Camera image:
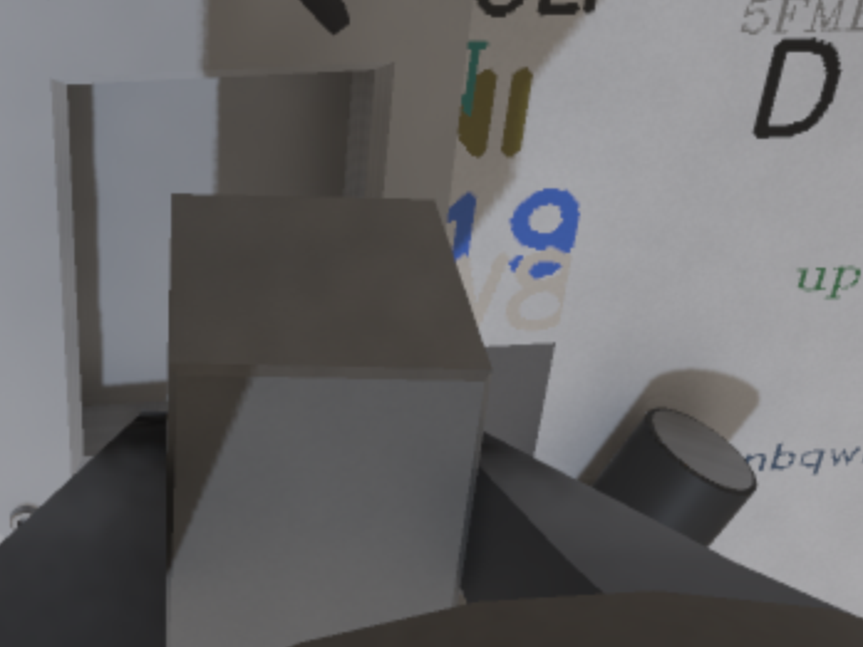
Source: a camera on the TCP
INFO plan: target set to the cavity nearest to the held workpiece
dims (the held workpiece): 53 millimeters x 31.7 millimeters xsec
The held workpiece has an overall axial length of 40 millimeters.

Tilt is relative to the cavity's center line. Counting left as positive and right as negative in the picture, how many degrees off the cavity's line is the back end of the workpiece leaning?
5°

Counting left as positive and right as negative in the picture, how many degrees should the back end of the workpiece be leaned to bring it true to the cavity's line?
-5°

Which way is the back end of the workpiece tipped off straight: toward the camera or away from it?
The back end is tipped toward the camera.

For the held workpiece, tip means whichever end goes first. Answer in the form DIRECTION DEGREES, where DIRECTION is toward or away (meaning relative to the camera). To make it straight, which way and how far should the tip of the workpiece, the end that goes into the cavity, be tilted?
toward 6

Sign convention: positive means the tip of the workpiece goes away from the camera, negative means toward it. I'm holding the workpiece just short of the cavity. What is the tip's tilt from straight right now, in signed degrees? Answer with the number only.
6

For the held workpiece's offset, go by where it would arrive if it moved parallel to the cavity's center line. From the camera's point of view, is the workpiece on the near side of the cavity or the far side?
The far side.

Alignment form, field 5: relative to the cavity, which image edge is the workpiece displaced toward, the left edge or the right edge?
Right edge

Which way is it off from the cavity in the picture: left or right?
Right

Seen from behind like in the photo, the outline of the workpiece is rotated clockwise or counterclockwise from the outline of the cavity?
clockwise
